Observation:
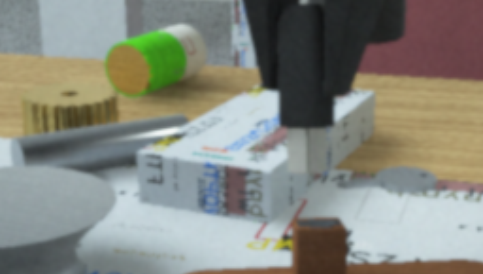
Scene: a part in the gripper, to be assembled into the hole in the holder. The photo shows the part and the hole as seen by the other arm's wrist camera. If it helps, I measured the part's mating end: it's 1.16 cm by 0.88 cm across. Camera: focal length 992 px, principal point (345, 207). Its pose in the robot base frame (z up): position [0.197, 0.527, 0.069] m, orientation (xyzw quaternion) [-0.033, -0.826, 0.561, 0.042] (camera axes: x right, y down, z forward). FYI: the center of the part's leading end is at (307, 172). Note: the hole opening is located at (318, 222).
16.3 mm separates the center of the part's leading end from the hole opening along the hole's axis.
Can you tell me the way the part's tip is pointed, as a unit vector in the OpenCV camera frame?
[0.00, 0.99, 0.15]
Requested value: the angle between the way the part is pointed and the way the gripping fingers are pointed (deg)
4
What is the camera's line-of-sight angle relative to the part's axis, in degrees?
84
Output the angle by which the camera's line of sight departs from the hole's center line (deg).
77
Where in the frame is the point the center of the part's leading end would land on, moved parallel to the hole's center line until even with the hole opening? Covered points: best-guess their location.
(307, 219)
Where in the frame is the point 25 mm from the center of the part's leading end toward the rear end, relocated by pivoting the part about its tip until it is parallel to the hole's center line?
(307, 97)
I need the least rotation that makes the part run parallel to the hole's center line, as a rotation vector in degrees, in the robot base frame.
[-4, 0, 0]
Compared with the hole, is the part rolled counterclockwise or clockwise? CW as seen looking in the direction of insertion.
Clockwise
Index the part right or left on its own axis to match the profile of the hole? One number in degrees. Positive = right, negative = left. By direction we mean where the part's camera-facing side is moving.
35
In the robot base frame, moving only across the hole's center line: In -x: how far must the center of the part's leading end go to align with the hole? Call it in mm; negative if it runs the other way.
3
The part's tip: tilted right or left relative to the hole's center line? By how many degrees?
0°
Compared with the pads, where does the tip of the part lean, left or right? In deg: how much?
4° right
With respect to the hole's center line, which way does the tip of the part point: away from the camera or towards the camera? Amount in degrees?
4° towards
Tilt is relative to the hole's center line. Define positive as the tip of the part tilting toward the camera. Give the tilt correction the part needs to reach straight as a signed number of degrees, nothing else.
-4
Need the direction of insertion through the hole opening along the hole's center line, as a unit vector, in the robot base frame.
[-0.01, 0.16, -0.99]
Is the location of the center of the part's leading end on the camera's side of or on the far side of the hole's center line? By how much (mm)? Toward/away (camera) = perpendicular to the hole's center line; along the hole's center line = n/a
Unclear from this view: somewhere between 2 mm to the camera's side and 9 mm to the far side. A closer look or another angle would help.
